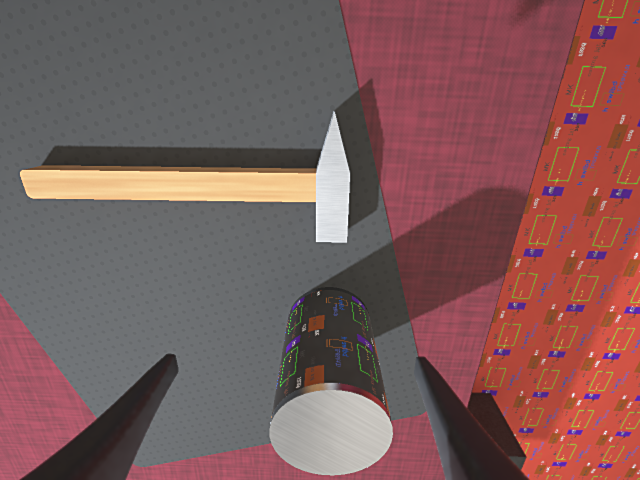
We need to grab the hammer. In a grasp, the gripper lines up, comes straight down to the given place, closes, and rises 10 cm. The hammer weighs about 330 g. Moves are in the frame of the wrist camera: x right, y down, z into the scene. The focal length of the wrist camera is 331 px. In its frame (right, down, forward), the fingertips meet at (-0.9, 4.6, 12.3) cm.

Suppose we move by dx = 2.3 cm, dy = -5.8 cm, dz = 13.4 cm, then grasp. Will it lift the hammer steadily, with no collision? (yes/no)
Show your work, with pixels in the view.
Open fingertips: (281, 223) and (395, 224)
Their height above the table: 0.6 cm
Way in: clear.
The fingers overlap it by 1.7 cm from their tips.
Width at the pads: 2.3 cm
Once gripped, the pads press on it head-on.
Weight: about 330 g
Center of mass: (311, 189), 3.2 cm horizontally from the middle of where it's gripped
The pads can hold that.
Answer: yes
